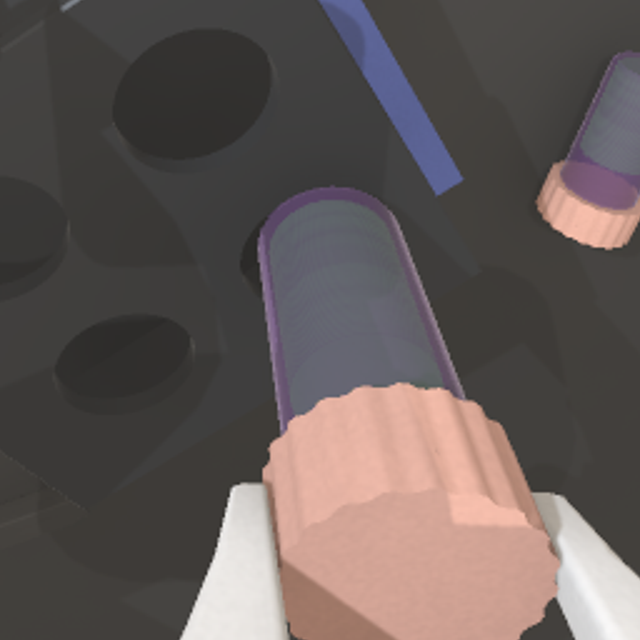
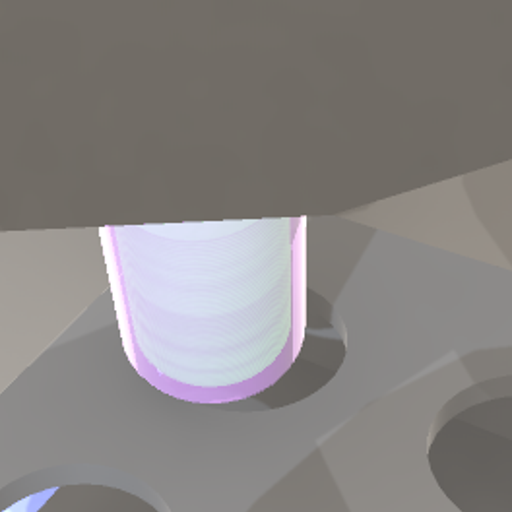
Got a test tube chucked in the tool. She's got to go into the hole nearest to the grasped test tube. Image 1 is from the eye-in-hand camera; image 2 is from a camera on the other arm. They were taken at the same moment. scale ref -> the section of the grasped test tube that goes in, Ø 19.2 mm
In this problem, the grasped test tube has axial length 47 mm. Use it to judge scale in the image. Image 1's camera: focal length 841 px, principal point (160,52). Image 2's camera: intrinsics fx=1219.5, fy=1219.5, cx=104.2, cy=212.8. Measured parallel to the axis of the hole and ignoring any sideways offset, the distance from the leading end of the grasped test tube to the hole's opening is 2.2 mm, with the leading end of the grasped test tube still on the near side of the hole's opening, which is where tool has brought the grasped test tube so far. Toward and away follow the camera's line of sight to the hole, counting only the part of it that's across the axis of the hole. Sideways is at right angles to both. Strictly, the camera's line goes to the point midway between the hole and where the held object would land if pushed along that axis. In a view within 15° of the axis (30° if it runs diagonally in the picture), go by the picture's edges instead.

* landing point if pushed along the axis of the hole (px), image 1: (322,231)
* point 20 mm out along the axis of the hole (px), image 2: (236,188)
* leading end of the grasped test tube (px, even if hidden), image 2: (212,327)
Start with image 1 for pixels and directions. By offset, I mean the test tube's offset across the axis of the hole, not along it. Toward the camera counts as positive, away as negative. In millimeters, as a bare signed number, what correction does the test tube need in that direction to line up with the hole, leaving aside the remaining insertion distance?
-2.5
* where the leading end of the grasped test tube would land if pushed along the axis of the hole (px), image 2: (214,343)
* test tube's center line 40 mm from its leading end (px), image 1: (395,509)
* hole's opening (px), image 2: (248,339)
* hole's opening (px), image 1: (311,251)
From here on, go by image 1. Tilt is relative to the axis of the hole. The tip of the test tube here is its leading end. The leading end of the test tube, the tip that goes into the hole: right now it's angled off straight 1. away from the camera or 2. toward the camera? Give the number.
1
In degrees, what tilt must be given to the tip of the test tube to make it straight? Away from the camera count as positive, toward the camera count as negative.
-10°
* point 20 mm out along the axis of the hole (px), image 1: (371,365)
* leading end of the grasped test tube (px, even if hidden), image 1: (328,242)
